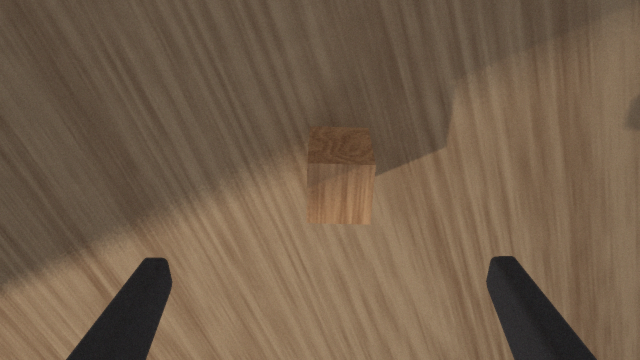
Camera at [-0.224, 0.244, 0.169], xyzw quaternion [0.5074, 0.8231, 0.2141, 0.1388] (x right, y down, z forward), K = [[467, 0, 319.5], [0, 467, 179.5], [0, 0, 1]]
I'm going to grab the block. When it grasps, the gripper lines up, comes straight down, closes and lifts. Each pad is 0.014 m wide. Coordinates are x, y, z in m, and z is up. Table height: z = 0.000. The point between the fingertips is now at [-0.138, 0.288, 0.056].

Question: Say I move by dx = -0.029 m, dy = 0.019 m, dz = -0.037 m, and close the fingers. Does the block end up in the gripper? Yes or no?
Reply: Yes

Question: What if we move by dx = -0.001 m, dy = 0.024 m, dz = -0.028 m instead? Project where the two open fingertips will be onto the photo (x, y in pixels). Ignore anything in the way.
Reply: [254, 242] and [520, 241]
